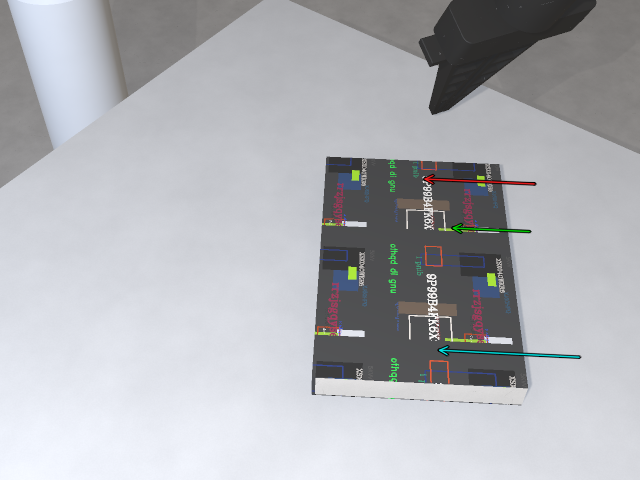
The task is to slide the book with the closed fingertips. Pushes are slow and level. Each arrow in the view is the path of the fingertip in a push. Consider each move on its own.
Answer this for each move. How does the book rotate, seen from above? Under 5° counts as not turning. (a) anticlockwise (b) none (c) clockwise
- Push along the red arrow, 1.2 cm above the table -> a
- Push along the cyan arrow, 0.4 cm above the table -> c
